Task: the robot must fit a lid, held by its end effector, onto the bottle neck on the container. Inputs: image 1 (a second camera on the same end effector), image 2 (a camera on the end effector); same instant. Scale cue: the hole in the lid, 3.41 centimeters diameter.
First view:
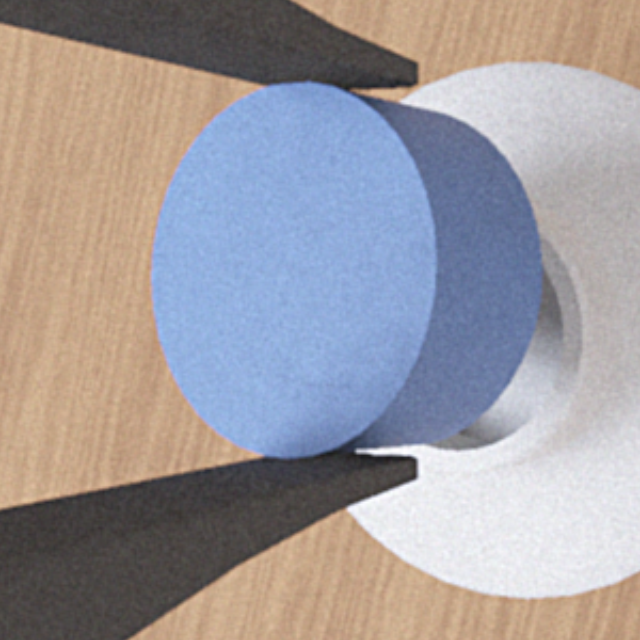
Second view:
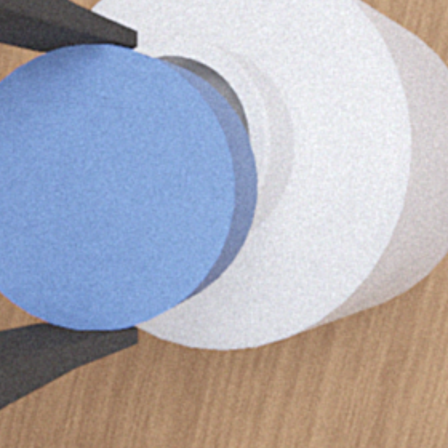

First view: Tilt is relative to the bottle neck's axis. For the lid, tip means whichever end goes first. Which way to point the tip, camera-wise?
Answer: Away from the camera.

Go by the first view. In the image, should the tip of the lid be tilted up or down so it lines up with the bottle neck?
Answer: up

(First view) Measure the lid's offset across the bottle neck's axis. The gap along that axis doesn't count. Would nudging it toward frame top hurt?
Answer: Yes

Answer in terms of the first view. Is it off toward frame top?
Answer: Yes

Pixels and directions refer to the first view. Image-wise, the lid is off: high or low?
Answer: High
